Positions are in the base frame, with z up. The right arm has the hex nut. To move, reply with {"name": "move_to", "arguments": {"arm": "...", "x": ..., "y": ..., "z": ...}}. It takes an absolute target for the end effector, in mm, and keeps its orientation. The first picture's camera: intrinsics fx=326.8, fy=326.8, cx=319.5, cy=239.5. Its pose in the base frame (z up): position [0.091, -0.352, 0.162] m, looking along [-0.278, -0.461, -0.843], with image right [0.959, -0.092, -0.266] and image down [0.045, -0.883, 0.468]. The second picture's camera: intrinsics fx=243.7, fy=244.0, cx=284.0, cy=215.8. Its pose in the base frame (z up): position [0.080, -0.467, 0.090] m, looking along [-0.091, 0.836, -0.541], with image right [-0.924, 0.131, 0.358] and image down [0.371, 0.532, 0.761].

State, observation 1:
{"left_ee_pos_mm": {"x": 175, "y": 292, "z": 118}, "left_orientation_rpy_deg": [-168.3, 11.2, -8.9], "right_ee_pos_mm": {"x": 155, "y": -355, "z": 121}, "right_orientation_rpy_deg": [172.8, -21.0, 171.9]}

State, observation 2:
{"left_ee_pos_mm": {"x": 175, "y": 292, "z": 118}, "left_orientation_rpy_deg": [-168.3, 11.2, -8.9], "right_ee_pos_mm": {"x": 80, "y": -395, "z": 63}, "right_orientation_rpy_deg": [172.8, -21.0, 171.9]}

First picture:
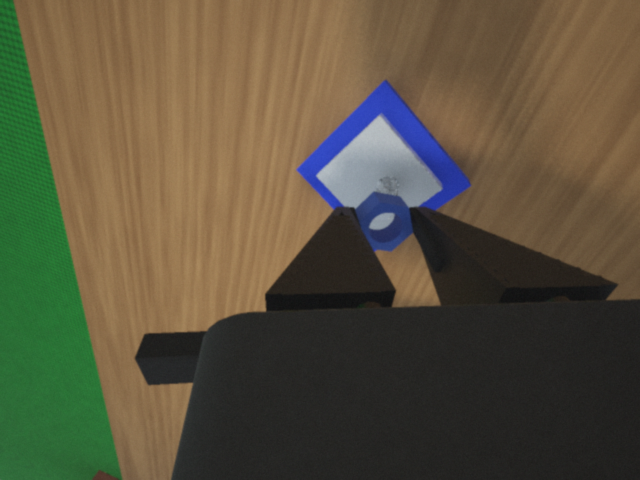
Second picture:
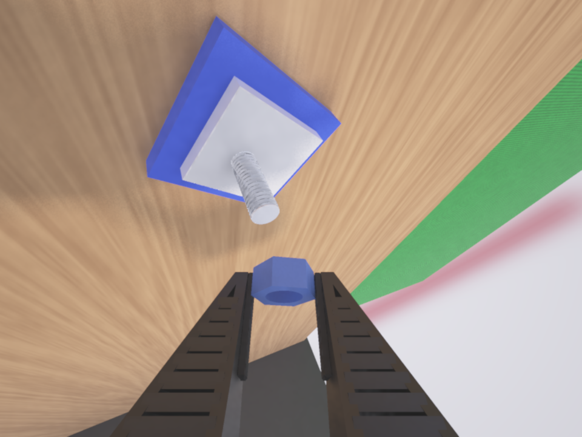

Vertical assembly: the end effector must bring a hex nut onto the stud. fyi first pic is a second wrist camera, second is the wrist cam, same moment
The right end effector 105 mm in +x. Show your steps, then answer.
Now at {"x": 80, "y": -395, "z": 63}
Move by {"x": 105, "y": 0, "z": 0}
x: 80 + 105 = 185
y: -395 + 0 = -395
z: 63 + 0 = 63
Answer: {"name": "move_to", "arguments": {"arm": "right", "x": 185, "y": -395, "z": 63}}

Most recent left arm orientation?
[-168.3, 11.2, -8.9]

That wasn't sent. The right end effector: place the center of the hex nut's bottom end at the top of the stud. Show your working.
Now at {"x": 80, "y": -395, "z": 63}
Move by {"x": -1, "y": -5, "z": -17}
x: 80 - 1 = 79
y: -395 - 5 = -400
z: 63 - 17 = 46
Answer: {"name": "move_to", "arguments": {"arm": "right", "x": 79, "y": -400, "z": 46}}

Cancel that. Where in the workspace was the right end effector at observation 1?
{"x": 155, "y": -355, "z": 121}
